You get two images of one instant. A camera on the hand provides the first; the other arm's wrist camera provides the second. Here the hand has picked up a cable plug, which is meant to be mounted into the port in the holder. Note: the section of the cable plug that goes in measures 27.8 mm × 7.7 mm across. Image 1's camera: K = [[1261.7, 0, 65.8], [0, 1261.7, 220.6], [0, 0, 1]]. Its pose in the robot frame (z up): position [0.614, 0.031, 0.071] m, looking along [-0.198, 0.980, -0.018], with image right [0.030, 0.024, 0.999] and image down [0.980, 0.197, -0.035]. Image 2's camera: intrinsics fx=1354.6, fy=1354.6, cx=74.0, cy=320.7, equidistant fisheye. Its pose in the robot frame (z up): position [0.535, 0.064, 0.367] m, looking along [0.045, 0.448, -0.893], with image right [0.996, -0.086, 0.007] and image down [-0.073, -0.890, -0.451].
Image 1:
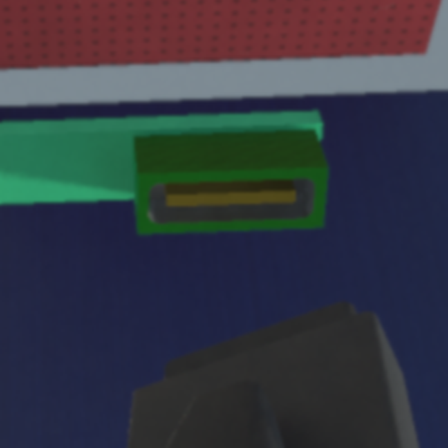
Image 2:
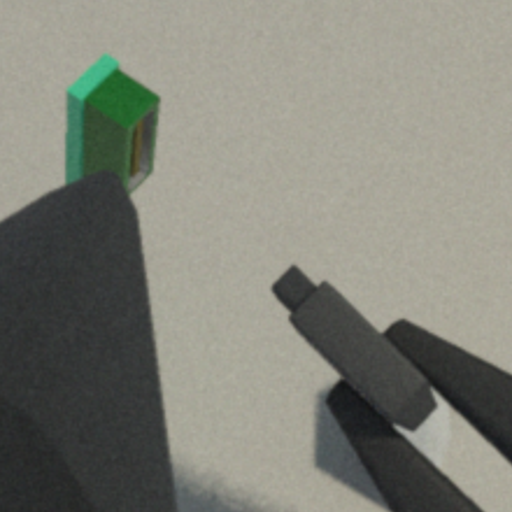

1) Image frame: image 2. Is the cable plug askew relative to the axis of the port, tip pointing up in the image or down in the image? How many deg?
up, 9°
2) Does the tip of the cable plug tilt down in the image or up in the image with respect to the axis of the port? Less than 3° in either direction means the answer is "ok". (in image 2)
up
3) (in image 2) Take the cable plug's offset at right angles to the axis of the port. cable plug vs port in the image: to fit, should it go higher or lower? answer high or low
high
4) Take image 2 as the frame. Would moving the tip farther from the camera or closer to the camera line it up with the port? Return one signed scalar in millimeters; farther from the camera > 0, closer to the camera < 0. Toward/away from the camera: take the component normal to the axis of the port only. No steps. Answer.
1.9
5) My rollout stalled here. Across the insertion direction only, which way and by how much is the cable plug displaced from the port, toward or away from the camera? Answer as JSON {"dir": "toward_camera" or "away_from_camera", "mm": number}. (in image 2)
{"dir": "toward_camera", "mm": 1.9}
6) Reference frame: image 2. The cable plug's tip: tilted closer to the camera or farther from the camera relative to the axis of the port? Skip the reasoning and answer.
closer
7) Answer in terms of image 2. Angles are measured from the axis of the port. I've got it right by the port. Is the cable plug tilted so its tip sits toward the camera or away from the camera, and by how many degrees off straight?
Tip toward the camera, 2°
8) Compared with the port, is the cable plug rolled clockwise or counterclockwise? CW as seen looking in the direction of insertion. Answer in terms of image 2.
counterclockwise
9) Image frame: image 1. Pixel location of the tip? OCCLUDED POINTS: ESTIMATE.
(263, 352)
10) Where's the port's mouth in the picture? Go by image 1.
(231, 201)
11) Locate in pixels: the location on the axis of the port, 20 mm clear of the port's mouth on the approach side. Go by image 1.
(245, 269)
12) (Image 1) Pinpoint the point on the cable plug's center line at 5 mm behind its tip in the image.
(264, 372)
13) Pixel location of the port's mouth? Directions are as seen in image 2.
(140, 151)
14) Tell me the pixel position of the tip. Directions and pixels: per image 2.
(285, 282)
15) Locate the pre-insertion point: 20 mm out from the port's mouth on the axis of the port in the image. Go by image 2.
(206, 197)
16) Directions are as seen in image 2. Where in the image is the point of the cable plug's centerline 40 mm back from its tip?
(409, 404)
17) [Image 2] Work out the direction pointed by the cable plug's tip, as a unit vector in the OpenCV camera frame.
[-0.68, -0.69, 0.22]
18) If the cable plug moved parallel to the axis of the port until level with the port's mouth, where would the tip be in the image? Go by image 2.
(125, 170)
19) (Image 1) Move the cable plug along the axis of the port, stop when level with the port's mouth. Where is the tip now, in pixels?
(226, 171)
